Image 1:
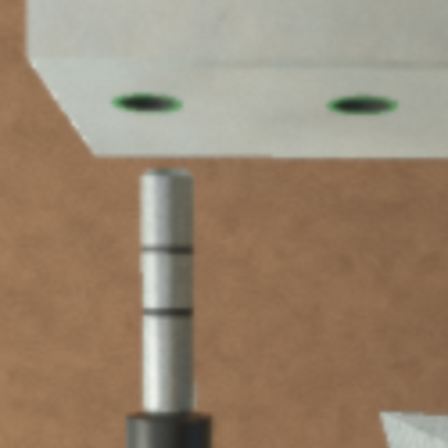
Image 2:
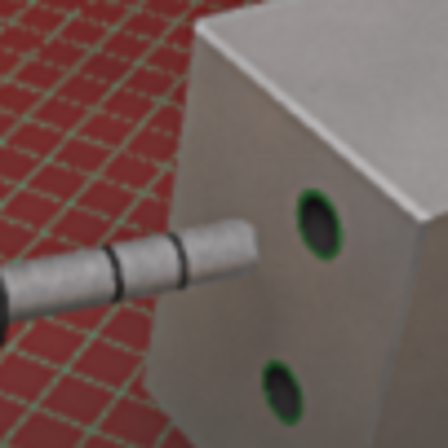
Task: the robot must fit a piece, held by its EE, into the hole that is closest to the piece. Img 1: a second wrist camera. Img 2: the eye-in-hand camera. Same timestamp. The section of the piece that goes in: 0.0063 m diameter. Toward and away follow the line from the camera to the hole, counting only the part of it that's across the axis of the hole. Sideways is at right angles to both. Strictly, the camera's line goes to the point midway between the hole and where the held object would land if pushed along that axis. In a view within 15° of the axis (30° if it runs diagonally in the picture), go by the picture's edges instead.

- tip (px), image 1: (167, 168)
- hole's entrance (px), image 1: (147, 103)
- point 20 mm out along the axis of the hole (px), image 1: (145, 274)
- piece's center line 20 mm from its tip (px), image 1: (168, 336)
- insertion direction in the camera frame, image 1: [0.02, -1.00, -0.08]
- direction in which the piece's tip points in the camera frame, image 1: [0.01, -0.97, -0.23]
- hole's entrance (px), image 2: (319, 224)
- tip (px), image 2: (251, 245)
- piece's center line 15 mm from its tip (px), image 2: (124, 271)
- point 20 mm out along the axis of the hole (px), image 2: (166, 276)
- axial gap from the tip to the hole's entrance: 7.0 mm
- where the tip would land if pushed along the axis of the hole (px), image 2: (302, 227)
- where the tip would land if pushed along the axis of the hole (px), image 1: (167, 109)

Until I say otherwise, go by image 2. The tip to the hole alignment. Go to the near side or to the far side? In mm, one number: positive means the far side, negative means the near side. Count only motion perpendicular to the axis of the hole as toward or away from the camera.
-3.4

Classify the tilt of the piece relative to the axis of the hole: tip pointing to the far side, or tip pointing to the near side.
near side

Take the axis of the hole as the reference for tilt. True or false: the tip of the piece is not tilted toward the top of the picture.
True

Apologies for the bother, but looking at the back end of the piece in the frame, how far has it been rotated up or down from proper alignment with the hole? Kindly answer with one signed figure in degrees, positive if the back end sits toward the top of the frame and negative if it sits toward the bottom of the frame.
+6°

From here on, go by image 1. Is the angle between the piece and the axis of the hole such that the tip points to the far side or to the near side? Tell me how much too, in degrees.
8 degrees to the near side

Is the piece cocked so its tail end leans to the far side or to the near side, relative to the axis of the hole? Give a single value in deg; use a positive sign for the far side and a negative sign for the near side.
8
